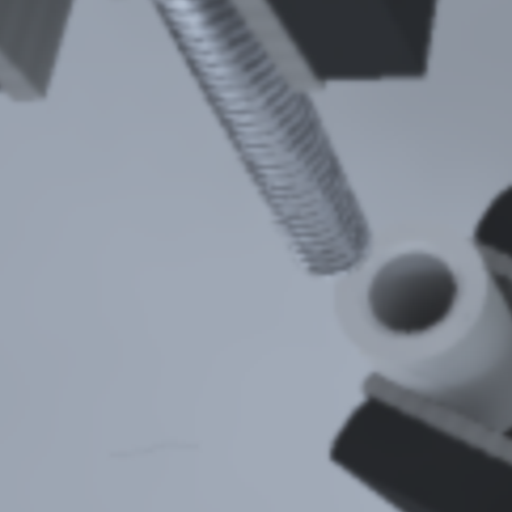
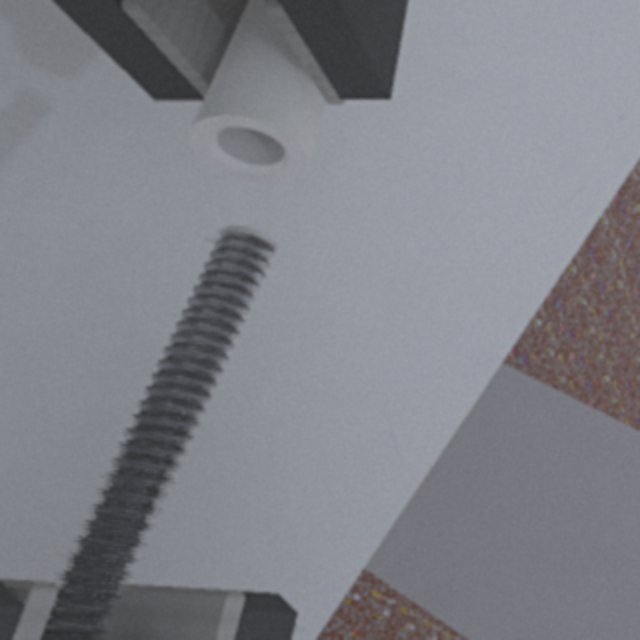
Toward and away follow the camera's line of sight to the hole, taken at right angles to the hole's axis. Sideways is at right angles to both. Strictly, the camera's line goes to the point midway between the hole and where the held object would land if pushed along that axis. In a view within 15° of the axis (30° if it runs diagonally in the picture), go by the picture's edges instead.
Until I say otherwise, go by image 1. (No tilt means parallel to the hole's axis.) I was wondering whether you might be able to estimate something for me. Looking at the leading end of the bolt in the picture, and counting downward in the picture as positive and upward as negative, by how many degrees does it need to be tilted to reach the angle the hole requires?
-11°
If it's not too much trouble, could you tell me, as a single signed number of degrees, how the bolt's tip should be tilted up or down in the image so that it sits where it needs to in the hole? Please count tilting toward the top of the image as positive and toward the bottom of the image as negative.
+11°
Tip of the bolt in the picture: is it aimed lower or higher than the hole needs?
lower
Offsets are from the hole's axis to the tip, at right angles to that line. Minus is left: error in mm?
-3.8 mm
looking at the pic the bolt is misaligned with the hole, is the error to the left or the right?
to the left
